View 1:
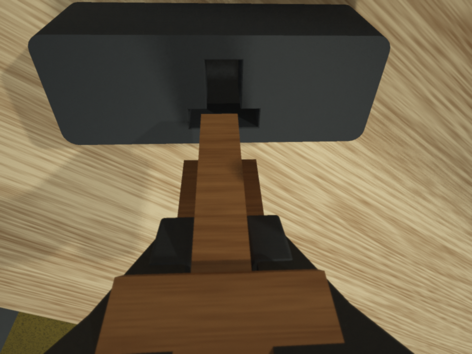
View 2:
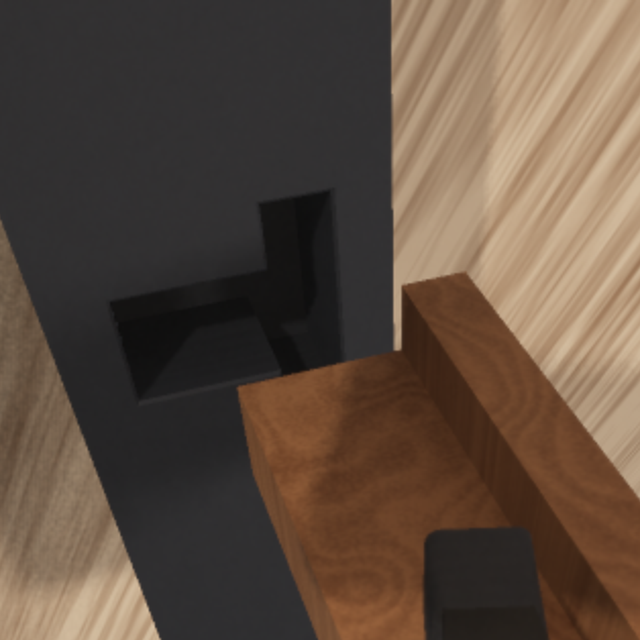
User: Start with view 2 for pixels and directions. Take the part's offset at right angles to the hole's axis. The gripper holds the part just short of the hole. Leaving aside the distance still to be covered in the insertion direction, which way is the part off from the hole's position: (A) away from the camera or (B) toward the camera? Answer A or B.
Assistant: A
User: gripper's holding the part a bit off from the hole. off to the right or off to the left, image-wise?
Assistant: to the right
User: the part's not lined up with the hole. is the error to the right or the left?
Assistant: to the right
